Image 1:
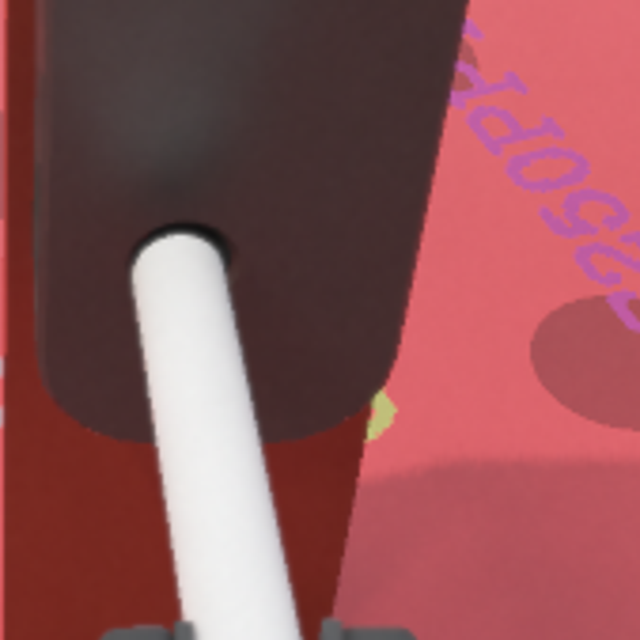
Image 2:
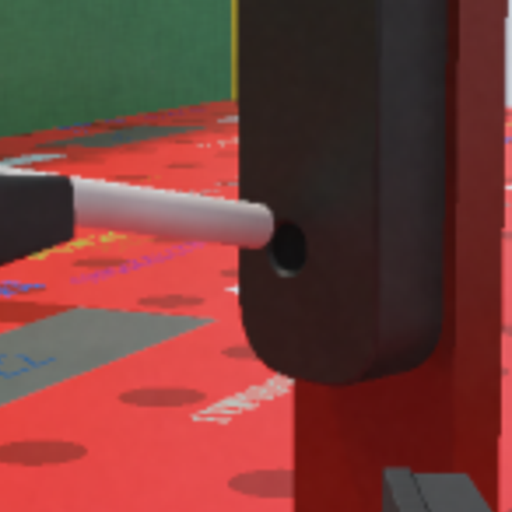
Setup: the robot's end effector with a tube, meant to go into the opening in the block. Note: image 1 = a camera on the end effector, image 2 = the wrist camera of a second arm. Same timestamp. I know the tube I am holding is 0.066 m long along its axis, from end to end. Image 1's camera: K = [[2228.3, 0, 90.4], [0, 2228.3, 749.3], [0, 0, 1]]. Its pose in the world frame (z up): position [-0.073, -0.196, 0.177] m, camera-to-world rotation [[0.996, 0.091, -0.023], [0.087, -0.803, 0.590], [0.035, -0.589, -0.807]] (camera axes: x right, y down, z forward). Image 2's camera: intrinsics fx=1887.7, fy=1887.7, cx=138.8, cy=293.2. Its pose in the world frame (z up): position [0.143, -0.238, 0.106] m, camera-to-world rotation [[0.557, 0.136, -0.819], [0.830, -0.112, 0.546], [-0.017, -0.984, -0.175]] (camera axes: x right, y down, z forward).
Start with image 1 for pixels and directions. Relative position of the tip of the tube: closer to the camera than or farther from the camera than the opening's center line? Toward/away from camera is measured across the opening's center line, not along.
Closer
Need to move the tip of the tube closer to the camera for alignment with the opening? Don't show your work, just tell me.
No
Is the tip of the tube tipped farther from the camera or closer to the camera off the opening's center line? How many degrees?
Farther, 11°
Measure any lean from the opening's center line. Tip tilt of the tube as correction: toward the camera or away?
As correction, the tip should be tilted 11° toward the camera.
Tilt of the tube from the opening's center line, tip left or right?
Left
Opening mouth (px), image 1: (182, 266)
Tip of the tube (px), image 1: (178, 275)
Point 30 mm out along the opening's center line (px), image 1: (211, 572)
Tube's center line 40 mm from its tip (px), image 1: (241, 627)
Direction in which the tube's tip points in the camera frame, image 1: [-0.06, -0.67, 0.74]
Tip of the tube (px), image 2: (256, 226)
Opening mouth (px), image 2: (286, 248)
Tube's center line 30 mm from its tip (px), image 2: (103, 205)
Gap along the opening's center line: 5.1 mm
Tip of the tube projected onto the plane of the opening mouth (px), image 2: (281, 222)
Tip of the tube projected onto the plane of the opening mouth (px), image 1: (173, 227)
